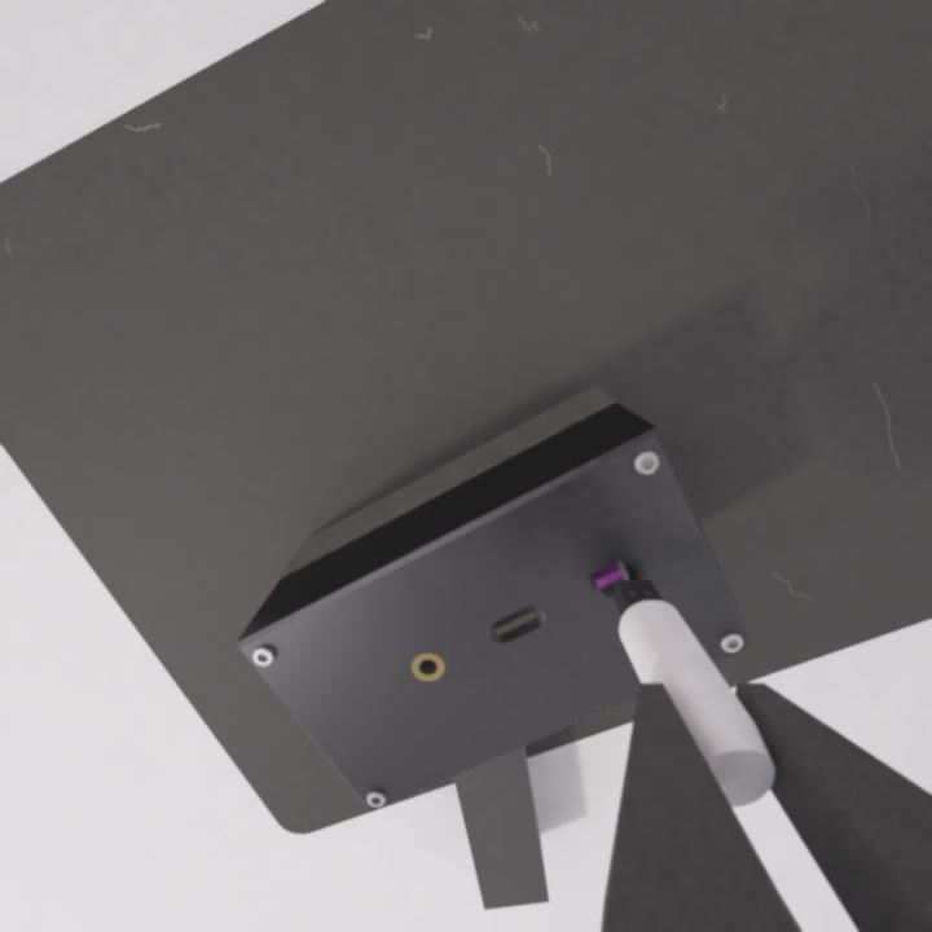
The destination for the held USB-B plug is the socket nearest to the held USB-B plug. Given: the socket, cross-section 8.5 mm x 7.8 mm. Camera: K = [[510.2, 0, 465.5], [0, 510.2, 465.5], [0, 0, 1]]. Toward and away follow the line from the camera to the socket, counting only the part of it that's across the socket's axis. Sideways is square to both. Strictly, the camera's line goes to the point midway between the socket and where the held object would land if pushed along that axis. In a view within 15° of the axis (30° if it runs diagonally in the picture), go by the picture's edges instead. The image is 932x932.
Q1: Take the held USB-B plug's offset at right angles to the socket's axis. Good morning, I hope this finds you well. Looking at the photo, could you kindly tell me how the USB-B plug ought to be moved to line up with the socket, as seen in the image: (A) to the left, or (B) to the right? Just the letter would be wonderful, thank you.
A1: A
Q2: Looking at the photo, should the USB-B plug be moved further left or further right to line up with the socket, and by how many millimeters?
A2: Further left, 2.6 mm
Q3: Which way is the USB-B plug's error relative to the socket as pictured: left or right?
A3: Right
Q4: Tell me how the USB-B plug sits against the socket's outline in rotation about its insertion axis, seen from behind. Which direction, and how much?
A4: Clockwise, 29 degrees
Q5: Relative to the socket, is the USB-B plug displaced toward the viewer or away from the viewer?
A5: Away from the viewer
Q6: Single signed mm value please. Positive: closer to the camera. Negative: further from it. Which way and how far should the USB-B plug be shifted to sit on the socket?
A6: 3.8
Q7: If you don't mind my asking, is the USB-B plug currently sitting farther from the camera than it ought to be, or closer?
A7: farther
